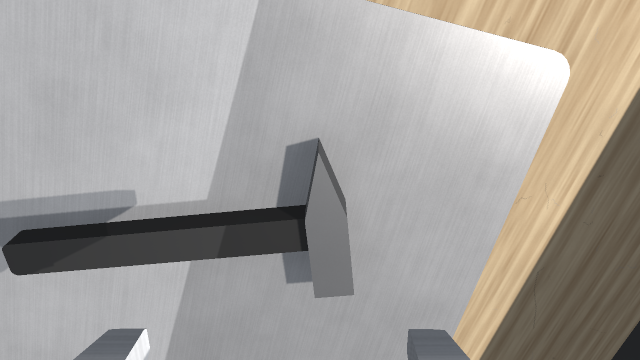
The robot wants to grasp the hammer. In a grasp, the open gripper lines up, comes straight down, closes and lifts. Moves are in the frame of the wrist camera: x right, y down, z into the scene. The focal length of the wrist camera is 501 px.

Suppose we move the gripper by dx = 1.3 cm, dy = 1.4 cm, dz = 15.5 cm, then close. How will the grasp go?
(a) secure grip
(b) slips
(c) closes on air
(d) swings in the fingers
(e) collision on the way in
a

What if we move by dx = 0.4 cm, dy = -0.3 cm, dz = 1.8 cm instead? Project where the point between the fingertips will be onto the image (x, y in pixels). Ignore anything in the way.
[301, 305]
